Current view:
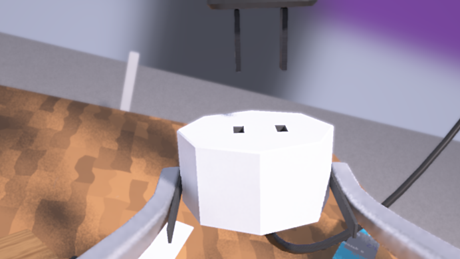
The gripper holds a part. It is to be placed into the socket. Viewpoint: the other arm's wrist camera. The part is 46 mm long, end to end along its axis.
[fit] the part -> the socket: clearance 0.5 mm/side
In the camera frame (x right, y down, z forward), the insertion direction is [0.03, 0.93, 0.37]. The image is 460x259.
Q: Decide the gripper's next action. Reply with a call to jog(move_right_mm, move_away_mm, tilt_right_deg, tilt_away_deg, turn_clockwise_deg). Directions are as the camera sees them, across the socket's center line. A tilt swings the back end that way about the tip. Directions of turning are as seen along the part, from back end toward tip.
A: jog(-0.3, 0.0, 0, 0, 0)
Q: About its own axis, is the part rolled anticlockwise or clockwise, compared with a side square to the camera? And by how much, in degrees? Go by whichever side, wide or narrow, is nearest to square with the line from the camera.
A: anticlockwise, 4°
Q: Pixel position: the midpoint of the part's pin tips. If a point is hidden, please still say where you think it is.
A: [260, 70]
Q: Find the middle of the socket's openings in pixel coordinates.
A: [259, 128]
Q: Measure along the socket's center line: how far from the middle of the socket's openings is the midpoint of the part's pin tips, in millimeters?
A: 17 mm
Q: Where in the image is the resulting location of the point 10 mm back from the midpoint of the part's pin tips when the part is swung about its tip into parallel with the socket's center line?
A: [260, 33]
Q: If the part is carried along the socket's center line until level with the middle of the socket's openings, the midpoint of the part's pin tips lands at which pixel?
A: [261, 128]
